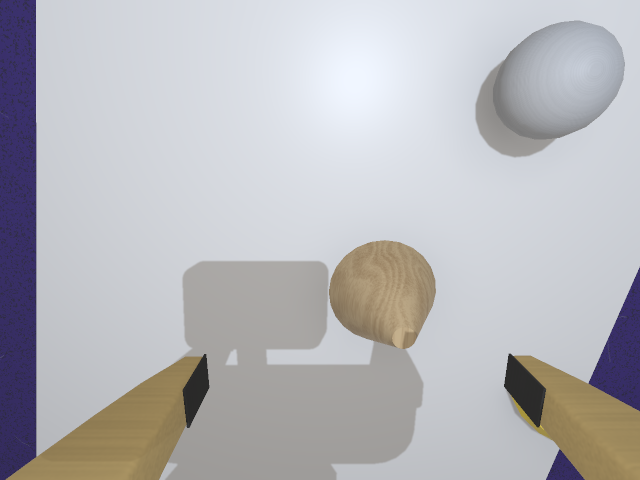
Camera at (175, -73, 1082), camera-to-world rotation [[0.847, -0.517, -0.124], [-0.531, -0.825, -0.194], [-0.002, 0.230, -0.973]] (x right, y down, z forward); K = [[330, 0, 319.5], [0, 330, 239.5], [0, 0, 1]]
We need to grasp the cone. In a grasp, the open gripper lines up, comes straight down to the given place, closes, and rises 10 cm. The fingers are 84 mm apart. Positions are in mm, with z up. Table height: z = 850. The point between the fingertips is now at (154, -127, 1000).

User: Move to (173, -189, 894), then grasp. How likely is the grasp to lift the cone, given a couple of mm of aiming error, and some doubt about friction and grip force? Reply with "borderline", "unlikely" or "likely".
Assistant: borderline

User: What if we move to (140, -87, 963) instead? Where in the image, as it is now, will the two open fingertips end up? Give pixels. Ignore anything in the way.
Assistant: (146, 245) and (370, 244)

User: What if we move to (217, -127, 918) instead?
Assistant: (365, 210) and (533, 209)
